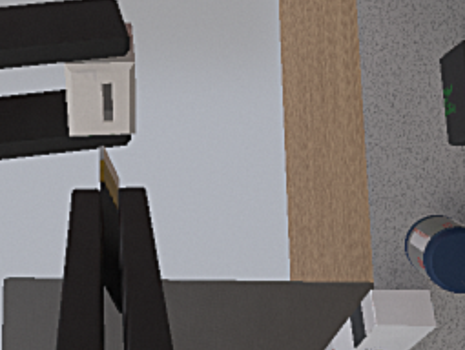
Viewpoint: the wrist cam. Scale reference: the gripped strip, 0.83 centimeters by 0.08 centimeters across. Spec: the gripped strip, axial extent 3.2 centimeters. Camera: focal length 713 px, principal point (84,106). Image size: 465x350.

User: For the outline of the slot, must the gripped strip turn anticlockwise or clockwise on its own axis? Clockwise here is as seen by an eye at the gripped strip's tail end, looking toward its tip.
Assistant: Clockwise
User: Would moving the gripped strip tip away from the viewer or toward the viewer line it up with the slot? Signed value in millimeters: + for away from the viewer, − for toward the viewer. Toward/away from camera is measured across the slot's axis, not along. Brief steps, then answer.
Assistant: Tip at (109,162), slot at (108,103)
Gap along the axis ≈ 11.3 mm
Pushed straight in, it lands at (108,126)
Its miss has a component of 22.5 px away from the viewer
Scale that way ≈ 4.02 px/mm
Offset = 22.5 / 4.02 = 5.6 mm
Answer: -5.6
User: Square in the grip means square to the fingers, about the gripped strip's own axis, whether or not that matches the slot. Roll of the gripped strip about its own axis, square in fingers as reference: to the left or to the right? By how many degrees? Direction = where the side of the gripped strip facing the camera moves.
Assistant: 19° left
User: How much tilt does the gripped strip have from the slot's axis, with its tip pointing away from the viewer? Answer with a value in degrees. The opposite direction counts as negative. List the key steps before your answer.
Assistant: If it were straight, the gripped strip would be seen about 41° from end-on
It's seen about 39° from end-on
Its tail end leans 41 - 39 = 2° toward the viewer, so its tip points away from the viewer
Answer: 2
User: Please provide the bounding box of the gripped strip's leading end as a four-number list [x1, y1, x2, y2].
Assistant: [99, 145, 119, 178]
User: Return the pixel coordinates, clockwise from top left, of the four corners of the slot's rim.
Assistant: (102,84), (112,84), (113,122), (104,122)
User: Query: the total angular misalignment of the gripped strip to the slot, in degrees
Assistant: 2
